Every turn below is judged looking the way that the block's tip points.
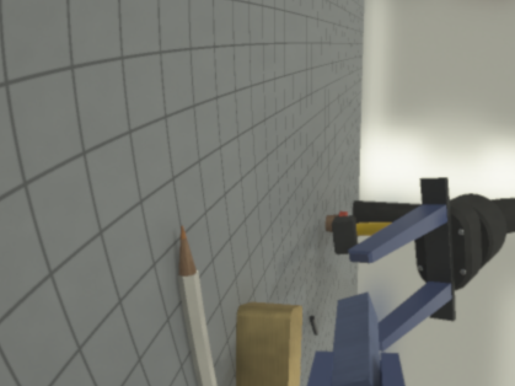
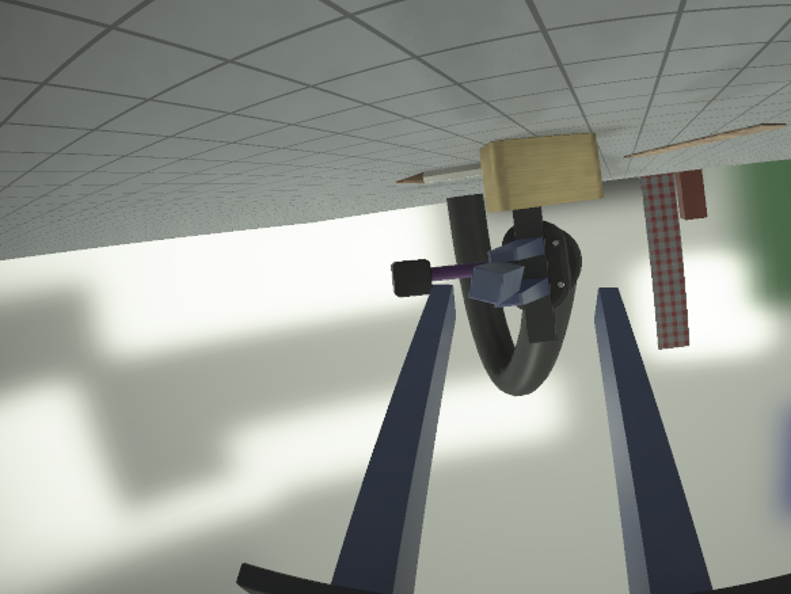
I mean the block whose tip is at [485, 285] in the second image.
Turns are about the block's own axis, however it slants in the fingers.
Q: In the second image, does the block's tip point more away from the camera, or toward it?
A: toward
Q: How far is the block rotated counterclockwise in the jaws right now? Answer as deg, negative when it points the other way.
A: 19
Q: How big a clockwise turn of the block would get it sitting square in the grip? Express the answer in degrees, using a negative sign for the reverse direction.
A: 19
